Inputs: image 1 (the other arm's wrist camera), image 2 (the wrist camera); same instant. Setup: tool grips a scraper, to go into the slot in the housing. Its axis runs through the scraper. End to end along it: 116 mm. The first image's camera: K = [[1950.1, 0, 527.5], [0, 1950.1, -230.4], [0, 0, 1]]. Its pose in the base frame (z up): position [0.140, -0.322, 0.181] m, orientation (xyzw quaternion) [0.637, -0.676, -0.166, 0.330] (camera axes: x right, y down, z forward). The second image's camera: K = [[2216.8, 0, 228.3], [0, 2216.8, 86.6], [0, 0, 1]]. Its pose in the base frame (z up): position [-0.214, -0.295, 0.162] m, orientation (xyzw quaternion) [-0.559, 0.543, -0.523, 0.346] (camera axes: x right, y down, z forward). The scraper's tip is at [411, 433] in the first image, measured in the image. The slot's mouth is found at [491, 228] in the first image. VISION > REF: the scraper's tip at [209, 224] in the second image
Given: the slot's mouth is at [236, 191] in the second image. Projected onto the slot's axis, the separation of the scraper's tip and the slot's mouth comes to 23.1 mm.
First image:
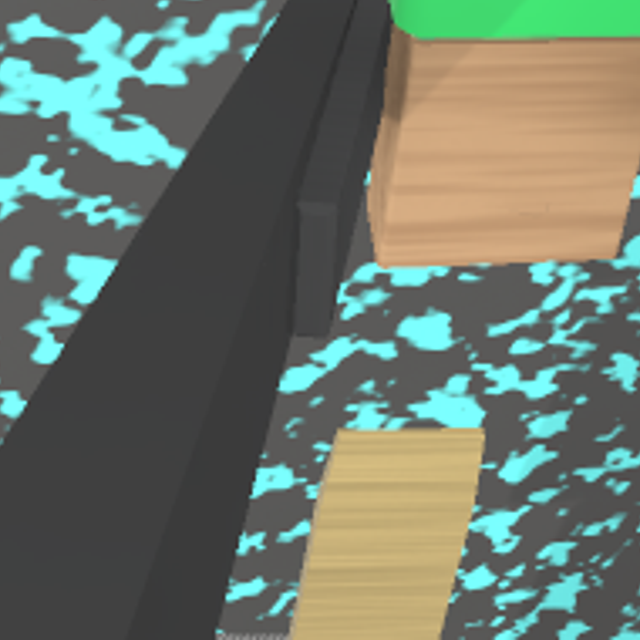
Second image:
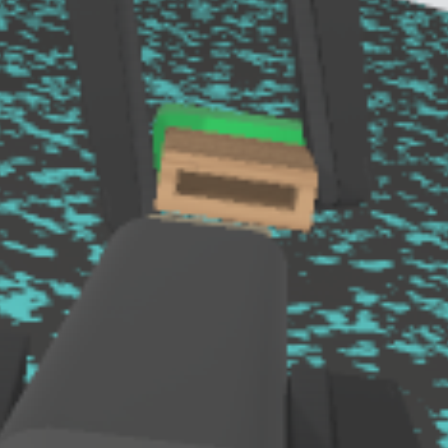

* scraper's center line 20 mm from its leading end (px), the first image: [374, 593]
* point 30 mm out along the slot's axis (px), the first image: [438, 487]
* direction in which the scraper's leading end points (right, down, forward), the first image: [0.19, -0.84, -0.50]
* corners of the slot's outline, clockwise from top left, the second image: [178, 171], [297, 187], [294, 210], [175, 194]
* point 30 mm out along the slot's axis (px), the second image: [240, 239]
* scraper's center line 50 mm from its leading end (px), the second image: [186, 310]
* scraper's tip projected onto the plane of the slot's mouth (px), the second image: [209, 188]
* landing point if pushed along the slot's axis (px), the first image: [449, 228]
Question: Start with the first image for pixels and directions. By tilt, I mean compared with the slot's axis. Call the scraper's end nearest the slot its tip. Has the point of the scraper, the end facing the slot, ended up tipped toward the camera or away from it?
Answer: Away from it
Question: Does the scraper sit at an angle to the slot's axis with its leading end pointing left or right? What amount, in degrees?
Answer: right, 2°
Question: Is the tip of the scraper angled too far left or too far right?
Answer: Too far right
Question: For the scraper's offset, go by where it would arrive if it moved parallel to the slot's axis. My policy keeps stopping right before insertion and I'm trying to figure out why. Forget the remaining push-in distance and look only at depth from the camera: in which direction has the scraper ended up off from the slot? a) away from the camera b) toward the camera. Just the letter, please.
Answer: b
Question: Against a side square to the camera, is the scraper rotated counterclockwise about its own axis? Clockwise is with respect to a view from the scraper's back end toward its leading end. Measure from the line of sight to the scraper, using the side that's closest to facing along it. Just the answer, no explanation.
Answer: no
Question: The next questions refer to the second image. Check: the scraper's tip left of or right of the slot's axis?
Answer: left
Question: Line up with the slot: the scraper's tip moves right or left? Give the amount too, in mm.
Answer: right, 3.0 mm
